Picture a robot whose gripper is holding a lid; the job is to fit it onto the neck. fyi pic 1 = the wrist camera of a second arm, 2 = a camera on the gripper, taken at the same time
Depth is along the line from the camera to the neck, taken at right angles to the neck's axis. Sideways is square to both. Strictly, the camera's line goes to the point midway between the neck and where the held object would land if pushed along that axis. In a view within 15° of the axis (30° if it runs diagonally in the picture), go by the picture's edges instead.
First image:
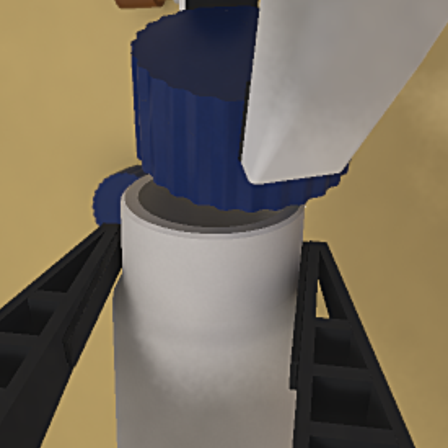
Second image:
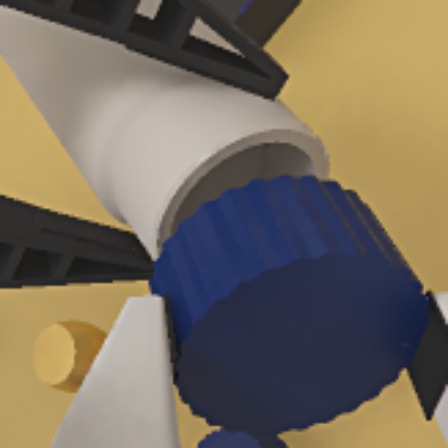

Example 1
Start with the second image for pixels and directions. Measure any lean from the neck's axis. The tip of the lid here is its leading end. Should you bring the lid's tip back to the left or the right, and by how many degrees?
The left, 9°
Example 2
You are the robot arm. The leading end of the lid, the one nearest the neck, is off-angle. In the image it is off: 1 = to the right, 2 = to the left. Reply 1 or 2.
1
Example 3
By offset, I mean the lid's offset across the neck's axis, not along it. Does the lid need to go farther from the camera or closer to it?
Closer to the camera, by 4 mm.
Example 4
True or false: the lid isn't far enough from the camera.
False
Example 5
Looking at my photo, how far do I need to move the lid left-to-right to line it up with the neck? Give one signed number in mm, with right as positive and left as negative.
+4 mm
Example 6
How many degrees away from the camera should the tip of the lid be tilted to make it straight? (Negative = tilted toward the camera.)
-11°
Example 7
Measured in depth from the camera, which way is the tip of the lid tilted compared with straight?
Away from the camera
